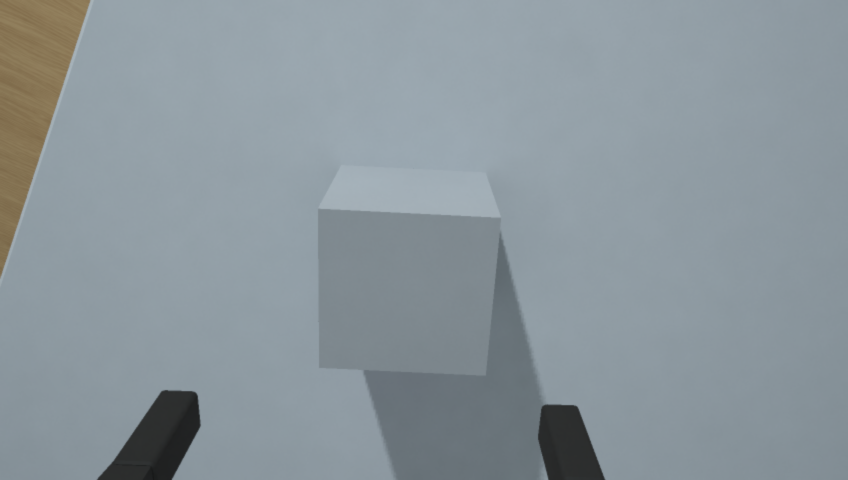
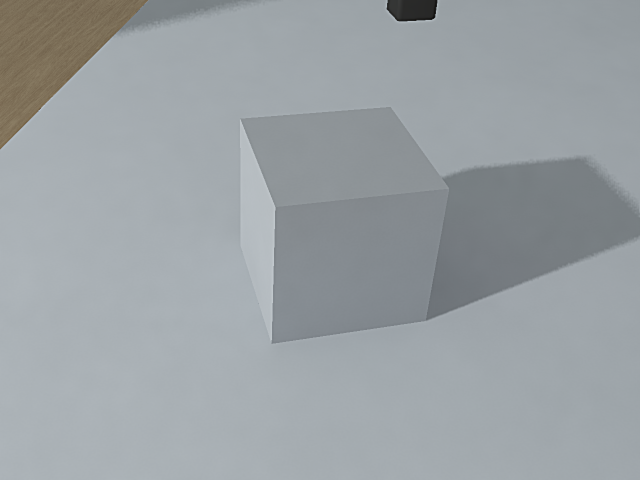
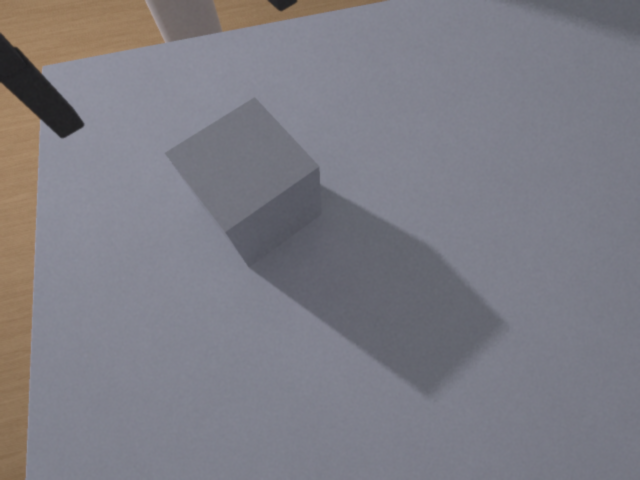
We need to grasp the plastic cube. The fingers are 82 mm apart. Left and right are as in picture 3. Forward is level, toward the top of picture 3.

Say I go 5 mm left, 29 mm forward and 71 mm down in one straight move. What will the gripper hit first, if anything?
Nothing
